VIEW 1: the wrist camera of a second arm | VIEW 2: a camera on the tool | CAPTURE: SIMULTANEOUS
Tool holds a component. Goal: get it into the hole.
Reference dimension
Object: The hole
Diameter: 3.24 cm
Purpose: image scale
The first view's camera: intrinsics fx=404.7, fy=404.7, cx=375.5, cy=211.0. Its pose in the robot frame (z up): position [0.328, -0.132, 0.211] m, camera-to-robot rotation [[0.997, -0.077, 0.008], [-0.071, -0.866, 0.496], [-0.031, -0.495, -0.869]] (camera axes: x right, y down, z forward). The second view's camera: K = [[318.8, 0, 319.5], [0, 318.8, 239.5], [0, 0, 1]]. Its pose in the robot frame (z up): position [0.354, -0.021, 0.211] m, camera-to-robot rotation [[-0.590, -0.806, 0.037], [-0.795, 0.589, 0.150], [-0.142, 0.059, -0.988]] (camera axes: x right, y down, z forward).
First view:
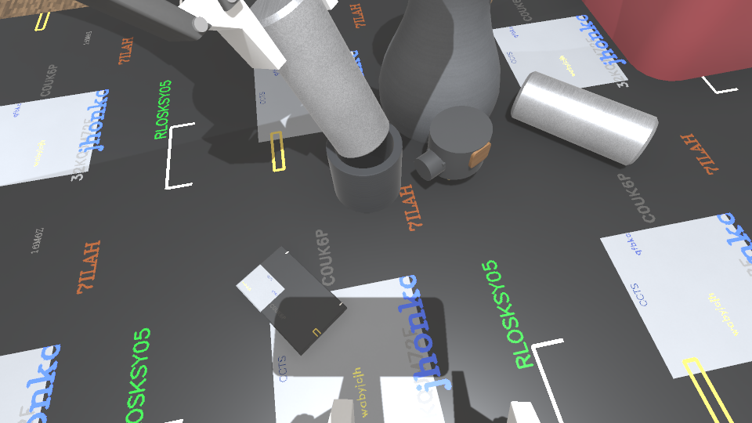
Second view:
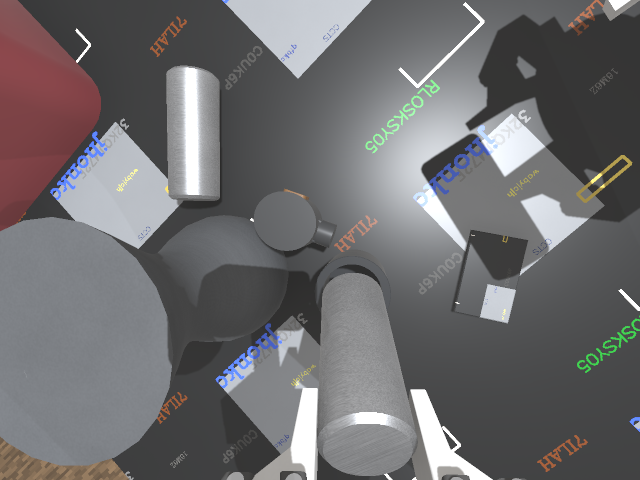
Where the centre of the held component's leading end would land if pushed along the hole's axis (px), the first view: (364, 144)
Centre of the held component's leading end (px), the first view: (363, 137)
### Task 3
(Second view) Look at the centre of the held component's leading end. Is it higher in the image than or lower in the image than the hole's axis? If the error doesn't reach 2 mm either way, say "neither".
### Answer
neither
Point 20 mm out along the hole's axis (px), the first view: (361, 118)
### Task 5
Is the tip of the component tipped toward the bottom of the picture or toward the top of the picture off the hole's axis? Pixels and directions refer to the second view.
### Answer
Up
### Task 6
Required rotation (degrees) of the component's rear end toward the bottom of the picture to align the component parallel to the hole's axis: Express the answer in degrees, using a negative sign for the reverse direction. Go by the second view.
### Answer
-24
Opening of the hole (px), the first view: (364, 144)
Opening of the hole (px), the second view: (352, 293)
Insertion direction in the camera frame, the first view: [0.03, 0.49, 0.87]
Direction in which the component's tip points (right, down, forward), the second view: [0.03, -0.45, 0.89]
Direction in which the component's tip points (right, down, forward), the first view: [0.42, 0.56, 0.72]
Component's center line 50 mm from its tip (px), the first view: (313, 59)
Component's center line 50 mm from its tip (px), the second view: (359, 374)
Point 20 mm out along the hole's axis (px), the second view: (350, 303)
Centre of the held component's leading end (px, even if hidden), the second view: (352, 295)
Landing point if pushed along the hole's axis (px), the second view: (352, 293)
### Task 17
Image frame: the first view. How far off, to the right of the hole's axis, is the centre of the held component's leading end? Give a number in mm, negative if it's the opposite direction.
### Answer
0.1
